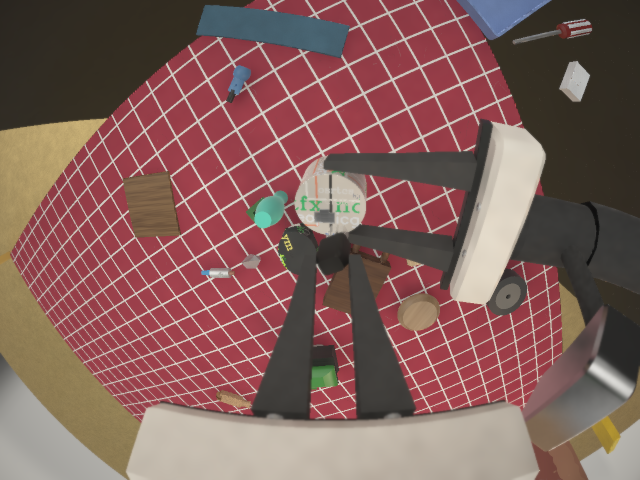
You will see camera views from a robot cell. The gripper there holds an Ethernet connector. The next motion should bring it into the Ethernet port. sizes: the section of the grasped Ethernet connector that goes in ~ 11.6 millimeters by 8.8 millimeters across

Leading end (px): (338, 231)
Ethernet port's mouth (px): (324, 217)
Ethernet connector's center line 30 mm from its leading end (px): (332, 258)
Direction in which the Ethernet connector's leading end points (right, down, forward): [0.15, -0.47, 0.87]
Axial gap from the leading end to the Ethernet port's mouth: 0.0099 m
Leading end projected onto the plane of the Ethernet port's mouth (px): (339, 222)
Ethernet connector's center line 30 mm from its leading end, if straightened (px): (333, 265)
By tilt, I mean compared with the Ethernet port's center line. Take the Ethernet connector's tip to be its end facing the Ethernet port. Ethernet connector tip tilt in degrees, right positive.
2
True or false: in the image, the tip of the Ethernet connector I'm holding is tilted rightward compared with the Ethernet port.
True
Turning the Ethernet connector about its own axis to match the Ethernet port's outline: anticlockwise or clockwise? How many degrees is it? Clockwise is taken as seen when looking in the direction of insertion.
Clockwise, 27°
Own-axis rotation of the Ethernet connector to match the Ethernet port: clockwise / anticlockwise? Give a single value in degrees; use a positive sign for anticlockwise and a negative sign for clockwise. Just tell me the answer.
-27
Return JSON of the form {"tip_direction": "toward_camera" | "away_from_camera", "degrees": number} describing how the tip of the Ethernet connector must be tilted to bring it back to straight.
{"tip_direction": "toward_camera", "degrees": 9}
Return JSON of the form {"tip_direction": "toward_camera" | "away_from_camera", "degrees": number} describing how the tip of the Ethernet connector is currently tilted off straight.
{"tip_direction": "away_from_camera", "degrees": 9}
